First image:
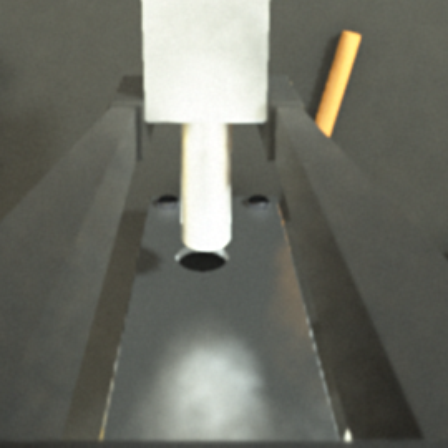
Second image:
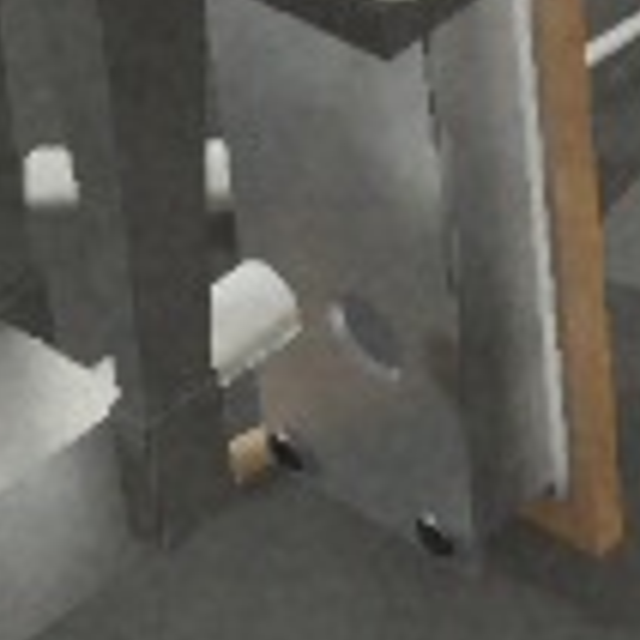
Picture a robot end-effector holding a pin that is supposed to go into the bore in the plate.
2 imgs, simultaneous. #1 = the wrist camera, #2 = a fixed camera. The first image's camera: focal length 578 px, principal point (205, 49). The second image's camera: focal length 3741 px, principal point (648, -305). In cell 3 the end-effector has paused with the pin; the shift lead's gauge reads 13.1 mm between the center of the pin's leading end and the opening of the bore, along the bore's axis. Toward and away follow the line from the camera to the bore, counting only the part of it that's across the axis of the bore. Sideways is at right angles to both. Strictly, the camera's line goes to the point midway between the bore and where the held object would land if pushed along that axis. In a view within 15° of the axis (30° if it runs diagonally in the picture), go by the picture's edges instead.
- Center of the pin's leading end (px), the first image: (205, 236)
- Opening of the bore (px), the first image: (202, 256)
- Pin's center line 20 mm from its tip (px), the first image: (205, 143)
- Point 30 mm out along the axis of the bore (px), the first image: (202, 131)
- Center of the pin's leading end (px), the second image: (267, 300)
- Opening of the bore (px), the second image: (365, 335)
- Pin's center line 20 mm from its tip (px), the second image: (135, 392)
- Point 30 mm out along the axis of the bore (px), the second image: (177, 480)
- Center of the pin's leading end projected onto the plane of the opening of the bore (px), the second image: (349, 239)
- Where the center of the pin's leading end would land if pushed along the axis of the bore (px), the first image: (205, 294)
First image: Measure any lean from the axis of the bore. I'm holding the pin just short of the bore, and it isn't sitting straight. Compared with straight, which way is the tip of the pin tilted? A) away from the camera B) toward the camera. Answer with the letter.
A
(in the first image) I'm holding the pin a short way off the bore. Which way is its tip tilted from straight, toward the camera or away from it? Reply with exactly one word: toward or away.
away
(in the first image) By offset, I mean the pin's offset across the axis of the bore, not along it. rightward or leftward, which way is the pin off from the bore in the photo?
rightward
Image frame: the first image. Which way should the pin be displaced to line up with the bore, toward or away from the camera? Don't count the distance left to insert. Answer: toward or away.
away
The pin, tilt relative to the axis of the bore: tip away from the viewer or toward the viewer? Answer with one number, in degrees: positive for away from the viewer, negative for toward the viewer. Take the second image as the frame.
2
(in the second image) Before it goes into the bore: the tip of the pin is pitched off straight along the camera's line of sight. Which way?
Away from the lens
